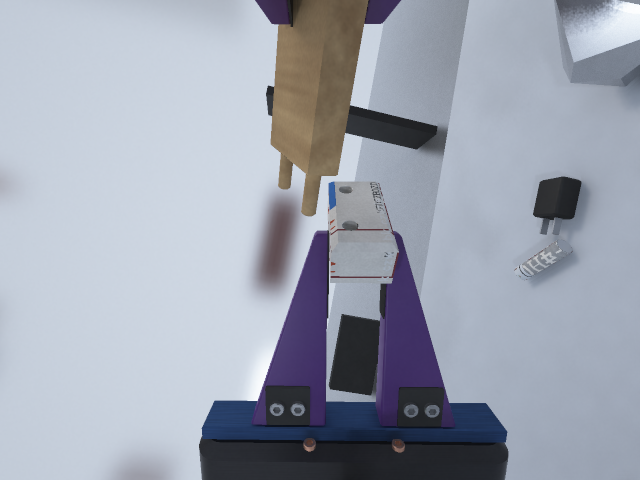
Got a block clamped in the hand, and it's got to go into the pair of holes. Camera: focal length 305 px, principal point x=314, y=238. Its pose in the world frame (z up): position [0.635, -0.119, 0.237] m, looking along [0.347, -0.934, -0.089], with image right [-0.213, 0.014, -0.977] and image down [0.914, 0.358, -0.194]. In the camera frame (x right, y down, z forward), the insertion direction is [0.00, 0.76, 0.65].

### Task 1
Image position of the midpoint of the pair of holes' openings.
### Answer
x=348, y=206

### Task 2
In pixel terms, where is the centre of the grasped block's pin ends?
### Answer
x=295, y=199

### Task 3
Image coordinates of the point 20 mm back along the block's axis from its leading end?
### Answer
x=302, y=133

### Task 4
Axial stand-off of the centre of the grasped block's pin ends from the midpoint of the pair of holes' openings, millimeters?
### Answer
7.7 mm

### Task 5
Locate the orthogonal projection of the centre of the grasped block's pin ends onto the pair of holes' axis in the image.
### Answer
x=349, y=186

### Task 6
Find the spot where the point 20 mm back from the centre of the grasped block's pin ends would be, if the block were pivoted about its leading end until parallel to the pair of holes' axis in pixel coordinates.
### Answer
x=291, y=137

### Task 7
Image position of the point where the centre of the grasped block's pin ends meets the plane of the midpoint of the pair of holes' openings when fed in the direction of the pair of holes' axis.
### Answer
x=296, y=219

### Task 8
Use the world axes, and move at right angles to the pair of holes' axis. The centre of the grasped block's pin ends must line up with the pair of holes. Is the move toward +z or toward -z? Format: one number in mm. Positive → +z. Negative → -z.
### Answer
-16.8

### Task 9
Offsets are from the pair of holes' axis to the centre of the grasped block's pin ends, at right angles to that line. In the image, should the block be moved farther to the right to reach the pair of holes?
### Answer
Yes

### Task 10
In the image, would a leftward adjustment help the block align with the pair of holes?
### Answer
No

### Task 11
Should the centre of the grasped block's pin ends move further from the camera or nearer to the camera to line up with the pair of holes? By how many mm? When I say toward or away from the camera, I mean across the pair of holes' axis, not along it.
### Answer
8.2 mm further

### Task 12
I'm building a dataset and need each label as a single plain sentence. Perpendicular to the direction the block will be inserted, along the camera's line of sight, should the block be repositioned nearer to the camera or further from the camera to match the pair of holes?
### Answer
It should be repositioned further from the camera.

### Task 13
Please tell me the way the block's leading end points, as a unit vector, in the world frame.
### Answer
[0.99, -0.12, -0.08]

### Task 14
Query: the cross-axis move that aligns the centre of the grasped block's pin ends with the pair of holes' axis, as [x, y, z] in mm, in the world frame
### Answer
[-6.4, -6.9, -16.8]

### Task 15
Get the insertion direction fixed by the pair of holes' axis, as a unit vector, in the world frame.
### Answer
[0.92, -0.34, -0.21]

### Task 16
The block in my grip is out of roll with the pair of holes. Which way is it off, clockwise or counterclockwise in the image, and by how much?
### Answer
Counterclockwise, by 23°.

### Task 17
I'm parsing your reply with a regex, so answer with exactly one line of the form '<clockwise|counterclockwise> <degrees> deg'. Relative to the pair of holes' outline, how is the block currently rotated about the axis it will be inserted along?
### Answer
counterclockwise 23 deg

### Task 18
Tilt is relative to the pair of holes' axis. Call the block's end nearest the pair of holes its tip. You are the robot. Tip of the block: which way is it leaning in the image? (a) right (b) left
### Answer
b

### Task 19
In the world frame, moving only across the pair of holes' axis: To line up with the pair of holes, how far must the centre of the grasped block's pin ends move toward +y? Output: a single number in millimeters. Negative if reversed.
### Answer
-6.9

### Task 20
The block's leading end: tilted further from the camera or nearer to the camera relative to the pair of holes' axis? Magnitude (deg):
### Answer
13 deg nearer
